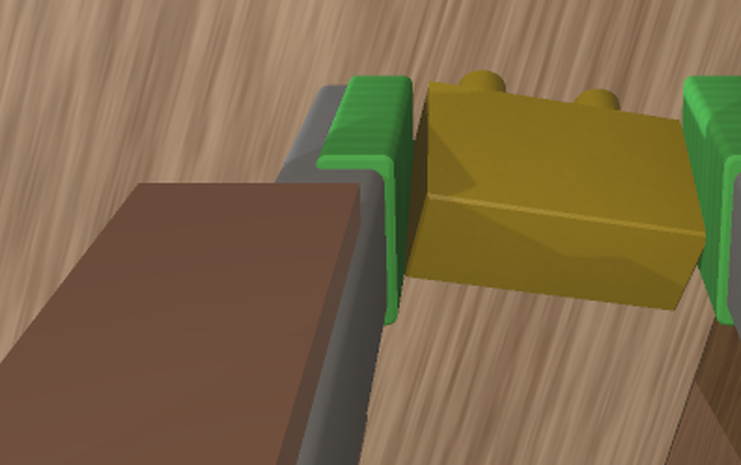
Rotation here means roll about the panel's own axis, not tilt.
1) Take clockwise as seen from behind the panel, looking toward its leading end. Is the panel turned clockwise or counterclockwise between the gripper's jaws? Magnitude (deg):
Clockwise, 13°
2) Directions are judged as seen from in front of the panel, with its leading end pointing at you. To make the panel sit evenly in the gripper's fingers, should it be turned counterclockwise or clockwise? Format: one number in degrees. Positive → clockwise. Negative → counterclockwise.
13
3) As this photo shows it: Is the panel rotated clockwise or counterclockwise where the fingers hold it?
Clockwise
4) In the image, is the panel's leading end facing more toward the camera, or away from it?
Away
